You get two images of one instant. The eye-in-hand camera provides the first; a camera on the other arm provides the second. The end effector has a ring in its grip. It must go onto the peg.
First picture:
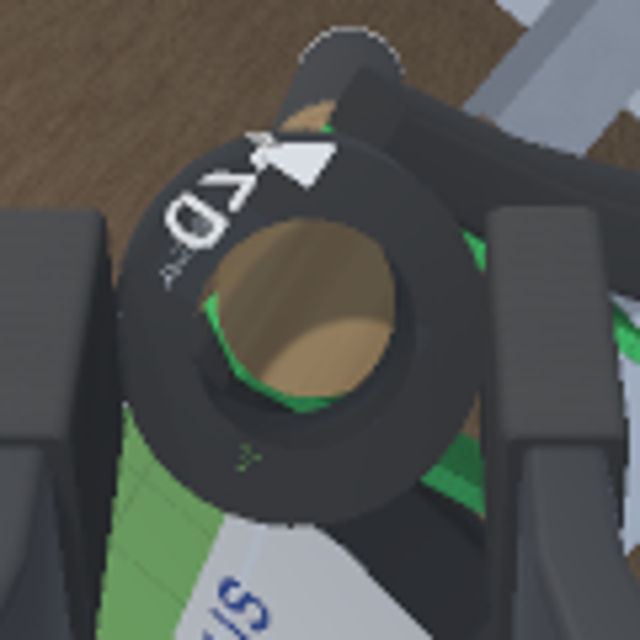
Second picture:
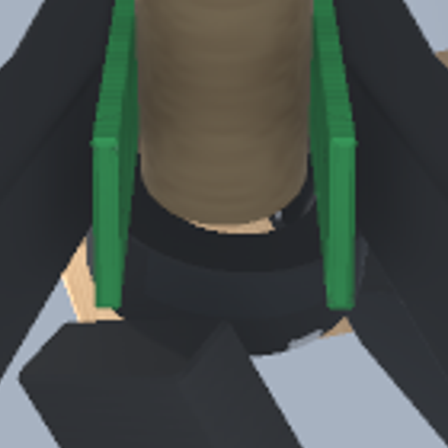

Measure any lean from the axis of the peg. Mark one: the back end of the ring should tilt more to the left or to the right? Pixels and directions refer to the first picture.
left

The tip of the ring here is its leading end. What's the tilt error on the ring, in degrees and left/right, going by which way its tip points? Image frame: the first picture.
9° left
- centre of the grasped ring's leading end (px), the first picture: x=290, y=305
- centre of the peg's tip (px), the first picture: x=314, y=295
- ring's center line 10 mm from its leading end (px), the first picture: x=305, y=333
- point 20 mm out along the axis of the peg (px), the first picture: x=304, y=356
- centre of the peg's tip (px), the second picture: x=224, y=162
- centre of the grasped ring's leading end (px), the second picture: x=233, y=176
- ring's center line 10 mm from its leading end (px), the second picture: x=224, y=254
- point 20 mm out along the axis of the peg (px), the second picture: x=224, y=300
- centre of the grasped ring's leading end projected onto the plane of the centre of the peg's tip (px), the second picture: x=233, y=151
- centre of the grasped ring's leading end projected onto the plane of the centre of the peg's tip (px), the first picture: x=292, y=295
